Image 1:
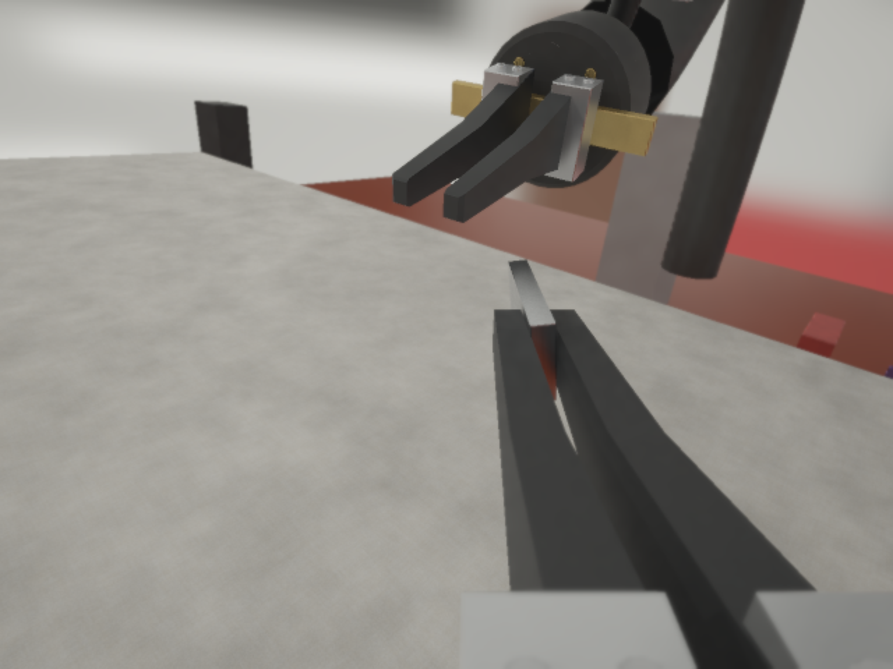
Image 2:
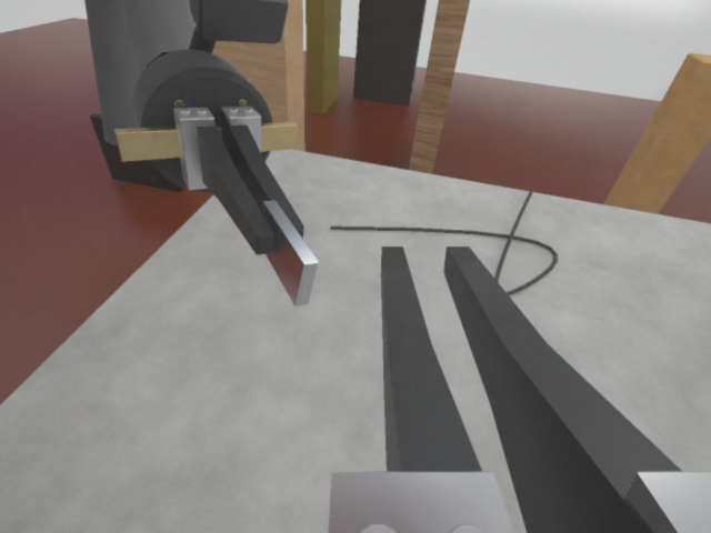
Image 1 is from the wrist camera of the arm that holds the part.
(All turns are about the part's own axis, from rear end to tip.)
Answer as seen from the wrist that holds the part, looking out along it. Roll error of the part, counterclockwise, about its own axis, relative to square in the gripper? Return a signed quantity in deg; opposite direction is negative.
6
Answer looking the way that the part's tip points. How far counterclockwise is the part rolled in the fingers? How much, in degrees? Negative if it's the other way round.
6
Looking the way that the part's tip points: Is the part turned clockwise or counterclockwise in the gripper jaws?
counterclockwise
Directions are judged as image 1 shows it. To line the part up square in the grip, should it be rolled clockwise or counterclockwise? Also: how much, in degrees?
clockwise, 6 degrees
